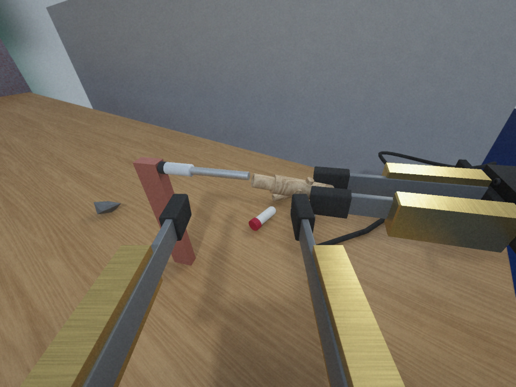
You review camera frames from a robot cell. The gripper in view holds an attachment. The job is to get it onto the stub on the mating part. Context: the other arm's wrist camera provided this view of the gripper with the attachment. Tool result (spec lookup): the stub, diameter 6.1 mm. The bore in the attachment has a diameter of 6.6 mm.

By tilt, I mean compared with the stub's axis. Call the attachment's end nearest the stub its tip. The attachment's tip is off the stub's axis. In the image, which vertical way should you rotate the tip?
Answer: Down
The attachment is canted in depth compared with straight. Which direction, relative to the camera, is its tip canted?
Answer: Toward the camera
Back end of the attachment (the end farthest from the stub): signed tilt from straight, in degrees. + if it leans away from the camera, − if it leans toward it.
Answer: 29°
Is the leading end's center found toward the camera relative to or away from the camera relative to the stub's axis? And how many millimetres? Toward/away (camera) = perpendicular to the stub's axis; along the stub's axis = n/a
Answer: Can't tell exactly from this view: probably between 6.0 mm toward and 4.0 mm away. A closer look or another angle would help.
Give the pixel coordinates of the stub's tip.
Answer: (248, 176)
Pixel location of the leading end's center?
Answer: (252, 180)
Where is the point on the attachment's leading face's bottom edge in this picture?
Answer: (251, 187)
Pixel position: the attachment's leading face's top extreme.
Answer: (253, 173)
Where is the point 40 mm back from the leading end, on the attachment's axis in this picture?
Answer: (303, 189)
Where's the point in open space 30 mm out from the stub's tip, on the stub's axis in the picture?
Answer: (290, 180)
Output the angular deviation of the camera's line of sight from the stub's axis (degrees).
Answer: 73°
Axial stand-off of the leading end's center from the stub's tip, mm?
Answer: 2.7 mm
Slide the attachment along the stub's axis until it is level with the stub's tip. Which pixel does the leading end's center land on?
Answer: (249, 179)
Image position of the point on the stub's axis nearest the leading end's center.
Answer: (252, 176)
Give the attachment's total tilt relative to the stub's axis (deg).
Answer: 29°
